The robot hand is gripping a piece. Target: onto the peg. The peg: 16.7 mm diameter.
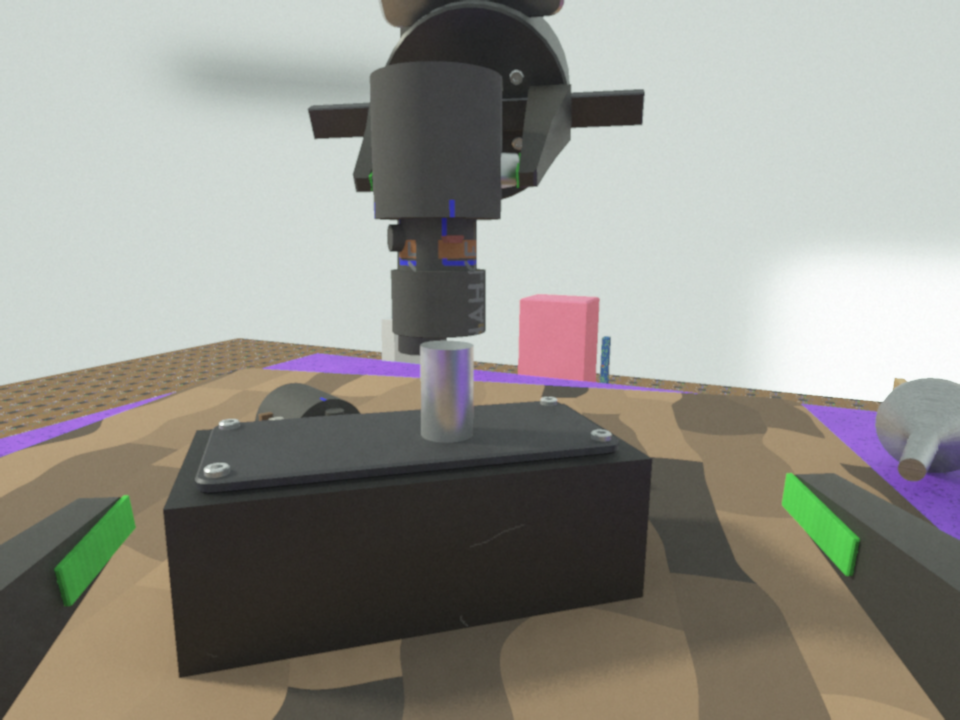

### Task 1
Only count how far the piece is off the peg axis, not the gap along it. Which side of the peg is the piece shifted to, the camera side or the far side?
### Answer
The camera side, 3.6 mm.

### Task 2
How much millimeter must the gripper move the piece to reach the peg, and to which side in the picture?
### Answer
2.5 mm to the right
